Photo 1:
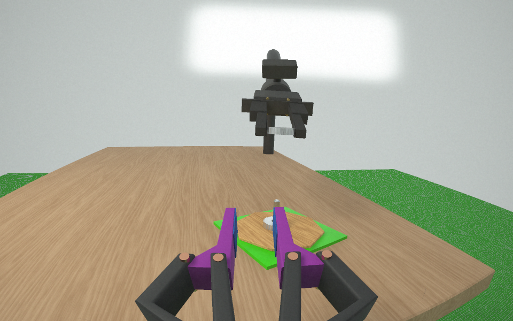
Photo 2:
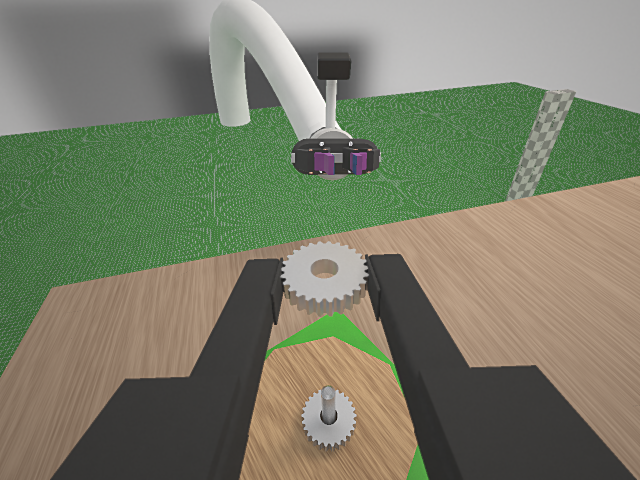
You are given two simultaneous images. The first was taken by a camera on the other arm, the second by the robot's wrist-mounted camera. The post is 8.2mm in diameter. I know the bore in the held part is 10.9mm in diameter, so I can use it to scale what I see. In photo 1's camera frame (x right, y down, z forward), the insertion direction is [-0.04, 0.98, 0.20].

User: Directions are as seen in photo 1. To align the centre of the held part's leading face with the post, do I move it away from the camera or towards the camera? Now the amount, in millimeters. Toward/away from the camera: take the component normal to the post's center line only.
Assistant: 0 mm
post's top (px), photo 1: (276, 199)
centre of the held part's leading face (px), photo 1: (280, 133)
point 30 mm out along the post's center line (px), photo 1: (278, 177)
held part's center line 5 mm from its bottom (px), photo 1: (280, 129)
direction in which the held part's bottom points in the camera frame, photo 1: [-0.04, 0.98, 0.20]
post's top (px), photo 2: (328, 390)
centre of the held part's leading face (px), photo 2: (324, 282)
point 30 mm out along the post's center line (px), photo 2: (327, 360)
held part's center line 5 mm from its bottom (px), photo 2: (324, 273)
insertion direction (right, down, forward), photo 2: [0.03, 0.81, 0.59]
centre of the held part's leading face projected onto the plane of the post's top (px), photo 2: (328, 391)
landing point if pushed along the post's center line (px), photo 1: (276, 199)
